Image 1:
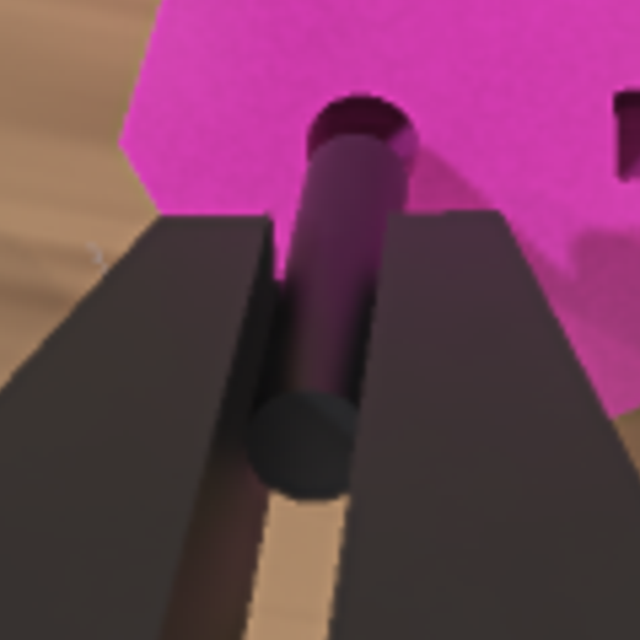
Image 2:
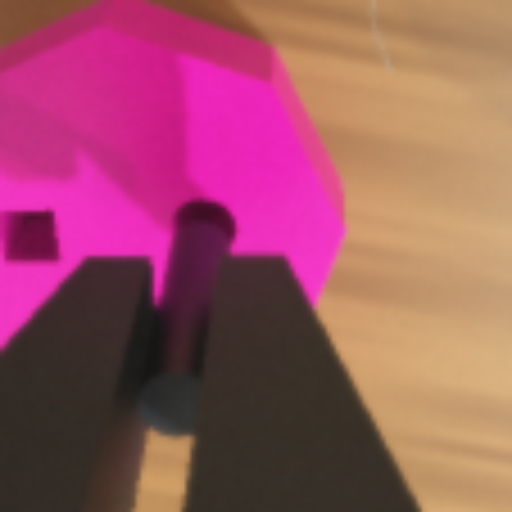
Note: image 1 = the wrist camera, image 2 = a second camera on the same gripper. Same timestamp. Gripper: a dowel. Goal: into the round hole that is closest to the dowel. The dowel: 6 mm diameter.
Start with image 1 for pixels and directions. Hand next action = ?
It's lined up and straight, so push it straight in.

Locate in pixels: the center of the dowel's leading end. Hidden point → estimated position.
x=357, y=182

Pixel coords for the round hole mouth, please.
x=362, y=147

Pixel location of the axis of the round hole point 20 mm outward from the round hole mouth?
x=337, y=300

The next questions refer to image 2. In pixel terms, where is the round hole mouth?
x=203, y=229

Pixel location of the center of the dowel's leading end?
x=200, y=249

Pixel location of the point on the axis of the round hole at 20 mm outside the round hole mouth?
x=188, y=319

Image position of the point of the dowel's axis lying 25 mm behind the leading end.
x=180, y=374

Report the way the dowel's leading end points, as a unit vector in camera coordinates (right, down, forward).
[0.01, -0.46, 0.89]

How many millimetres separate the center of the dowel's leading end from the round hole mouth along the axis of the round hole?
5.1 mm

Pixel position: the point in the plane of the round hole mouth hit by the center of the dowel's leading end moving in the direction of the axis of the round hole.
x=203, y=229

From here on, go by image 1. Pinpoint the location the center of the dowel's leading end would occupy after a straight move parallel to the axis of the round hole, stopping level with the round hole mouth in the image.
x=362, y=148

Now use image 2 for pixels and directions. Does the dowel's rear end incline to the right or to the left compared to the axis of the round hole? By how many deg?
Right, 0.2°
